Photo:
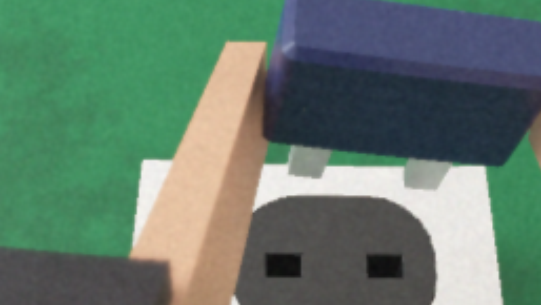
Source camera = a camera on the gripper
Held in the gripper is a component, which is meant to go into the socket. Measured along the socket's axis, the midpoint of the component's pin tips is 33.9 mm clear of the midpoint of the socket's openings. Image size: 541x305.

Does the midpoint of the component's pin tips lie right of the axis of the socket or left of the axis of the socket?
Right
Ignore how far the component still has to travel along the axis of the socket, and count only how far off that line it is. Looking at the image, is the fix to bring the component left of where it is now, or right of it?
The fix is to bring it left.
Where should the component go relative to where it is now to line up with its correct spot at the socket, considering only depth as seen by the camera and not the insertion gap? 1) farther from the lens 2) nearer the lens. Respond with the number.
2
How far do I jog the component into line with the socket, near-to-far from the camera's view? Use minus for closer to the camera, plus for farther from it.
-4 mm
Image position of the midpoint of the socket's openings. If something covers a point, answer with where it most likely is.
(335, 265)
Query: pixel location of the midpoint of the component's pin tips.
(362, 175)
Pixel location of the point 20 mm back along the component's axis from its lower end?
(388, 119)
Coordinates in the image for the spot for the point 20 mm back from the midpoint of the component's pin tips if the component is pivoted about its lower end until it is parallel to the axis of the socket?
(373, 117)
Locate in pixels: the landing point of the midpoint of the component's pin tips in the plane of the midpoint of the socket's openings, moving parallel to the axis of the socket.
(346, 251)
